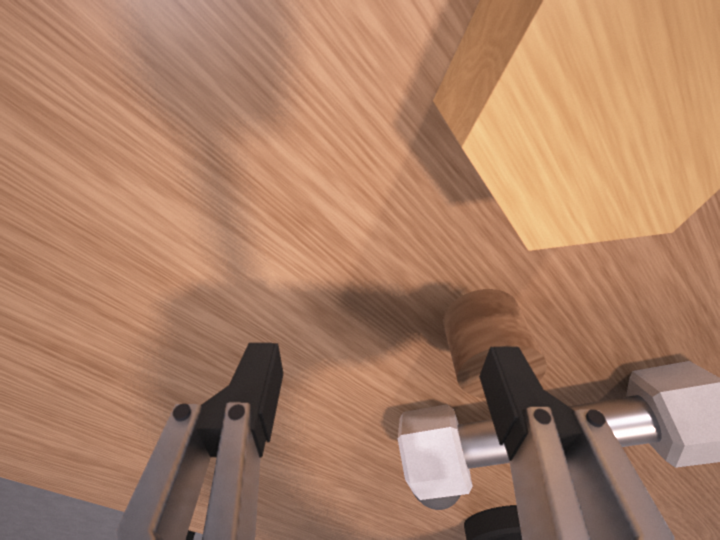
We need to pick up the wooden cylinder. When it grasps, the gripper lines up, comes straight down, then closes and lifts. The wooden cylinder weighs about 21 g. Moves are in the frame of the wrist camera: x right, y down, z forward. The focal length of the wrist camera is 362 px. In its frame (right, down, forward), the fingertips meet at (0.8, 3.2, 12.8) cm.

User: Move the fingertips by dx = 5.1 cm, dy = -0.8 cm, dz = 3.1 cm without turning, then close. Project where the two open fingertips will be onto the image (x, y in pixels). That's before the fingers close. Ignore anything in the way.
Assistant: (413, 323) and (576, 326)

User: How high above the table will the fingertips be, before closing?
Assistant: 1.7 cm

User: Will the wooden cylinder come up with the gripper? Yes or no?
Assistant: Yes

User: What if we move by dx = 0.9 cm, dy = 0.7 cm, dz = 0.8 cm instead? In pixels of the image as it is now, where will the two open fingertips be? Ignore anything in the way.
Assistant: (310, 371) and (500, 374)

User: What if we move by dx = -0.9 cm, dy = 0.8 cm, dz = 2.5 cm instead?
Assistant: (273, 364) and (443, 366)

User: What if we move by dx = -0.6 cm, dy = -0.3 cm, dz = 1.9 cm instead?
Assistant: (277, 339) and (454, 342)

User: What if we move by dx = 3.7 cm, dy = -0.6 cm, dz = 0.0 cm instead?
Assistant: (384, 341) and (587, 344)

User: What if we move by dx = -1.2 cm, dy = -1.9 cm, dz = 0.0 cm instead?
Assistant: (247, 304) and (450, 308)

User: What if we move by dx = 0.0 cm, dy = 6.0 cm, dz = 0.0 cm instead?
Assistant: (281, 528) and (484, 530)

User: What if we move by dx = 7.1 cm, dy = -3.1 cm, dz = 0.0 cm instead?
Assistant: (482, 270) and (684, 273)

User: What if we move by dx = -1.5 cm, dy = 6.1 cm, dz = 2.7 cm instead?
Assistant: (260, 486) and (428, 488)
